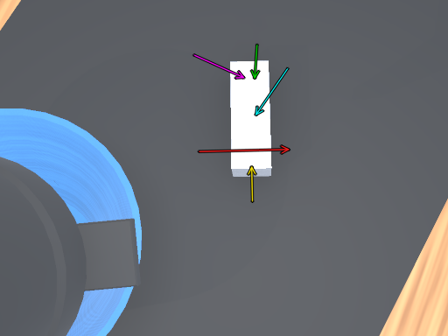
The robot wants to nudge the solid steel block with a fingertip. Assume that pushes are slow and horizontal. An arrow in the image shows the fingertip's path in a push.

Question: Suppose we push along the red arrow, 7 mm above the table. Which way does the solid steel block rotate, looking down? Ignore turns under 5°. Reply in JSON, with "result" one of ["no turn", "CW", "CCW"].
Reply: {"result": "CCW"}
